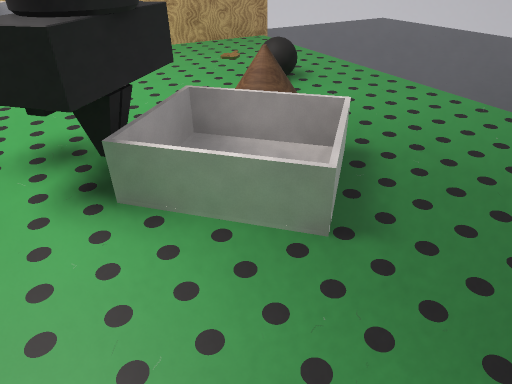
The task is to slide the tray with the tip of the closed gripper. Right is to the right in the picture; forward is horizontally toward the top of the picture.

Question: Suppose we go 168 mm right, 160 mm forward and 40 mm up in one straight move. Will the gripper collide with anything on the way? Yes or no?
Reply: Yes
